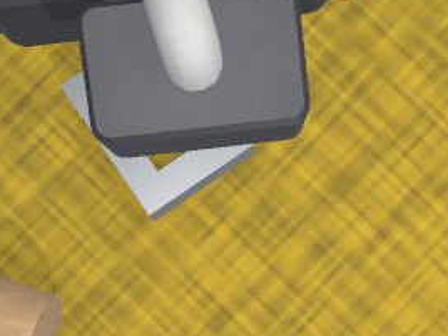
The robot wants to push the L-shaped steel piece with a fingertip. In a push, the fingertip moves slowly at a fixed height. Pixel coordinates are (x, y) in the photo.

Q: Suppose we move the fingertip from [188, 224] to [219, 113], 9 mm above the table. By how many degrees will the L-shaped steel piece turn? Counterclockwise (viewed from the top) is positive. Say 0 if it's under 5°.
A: 31

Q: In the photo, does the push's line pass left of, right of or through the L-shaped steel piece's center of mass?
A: Right of it

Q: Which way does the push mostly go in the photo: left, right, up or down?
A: up
